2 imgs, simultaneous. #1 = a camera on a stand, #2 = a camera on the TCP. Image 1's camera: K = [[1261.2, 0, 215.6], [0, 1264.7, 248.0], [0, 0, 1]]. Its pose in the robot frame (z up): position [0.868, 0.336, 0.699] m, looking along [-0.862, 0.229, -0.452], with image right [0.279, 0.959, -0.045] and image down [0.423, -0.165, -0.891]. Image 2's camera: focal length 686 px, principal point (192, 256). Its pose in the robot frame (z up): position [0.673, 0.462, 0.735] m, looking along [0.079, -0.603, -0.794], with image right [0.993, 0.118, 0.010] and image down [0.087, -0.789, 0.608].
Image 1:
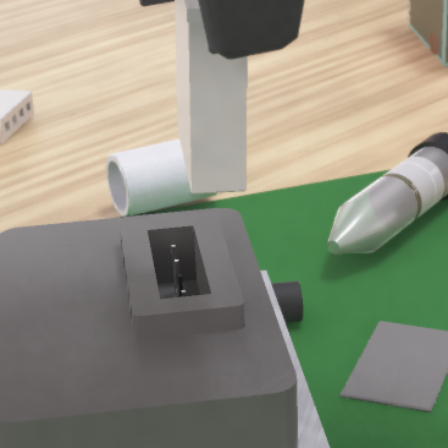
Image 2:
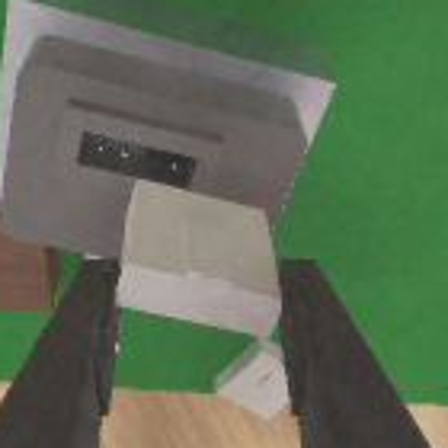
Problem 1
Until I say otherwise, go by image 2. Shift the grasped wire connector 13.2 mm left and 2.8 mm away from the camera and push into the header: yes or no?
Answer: No. Swing the grasped wire connector's back end 2° away from the camera, pivoting on its leading end. Then make that move, and push it straight in.

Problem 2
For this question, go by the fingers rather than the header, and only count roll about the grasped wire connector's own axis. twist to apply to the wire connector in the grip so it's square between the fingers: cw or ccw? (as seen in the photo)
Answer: ccw

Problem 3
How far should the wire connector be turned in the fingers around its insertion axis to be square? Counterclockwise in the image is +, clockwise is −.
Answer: 17°

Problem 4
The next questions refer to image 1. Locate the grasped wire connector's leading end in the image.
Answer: (209, 160)

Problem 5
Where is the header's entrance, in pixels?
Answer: (177, 260)

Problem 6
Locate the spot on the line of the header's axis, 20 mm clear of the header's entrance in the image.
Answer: (170, 158)

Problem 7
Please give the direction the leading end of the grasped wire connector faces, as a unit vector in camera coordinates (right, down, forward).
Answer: [0.01, 0.89, 0.45]

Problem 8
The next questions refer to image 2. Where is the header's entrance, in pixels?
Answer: (137, 161)

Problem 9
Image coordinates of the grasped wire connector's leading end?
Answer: (195, 211)

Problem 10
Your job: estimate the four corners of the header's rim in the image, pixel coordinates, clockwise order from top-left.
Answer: (82, 130), (198, 158), (188, 189), (76, 163)

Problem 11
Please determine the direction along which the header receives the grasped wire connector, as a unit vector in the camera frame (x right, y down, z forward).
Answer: [-0.01, -0.61, 0.79]

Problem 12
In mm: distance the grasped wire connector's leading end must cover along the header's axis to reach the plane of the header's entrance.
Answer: 24.2 mm

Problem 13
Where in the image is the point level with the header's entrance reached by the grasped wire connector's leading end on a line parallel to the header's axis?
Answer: (194, 153)

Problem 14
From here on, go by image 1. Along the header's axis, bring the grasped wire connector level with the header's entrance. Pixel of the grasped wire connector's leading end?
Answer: (216, 289)
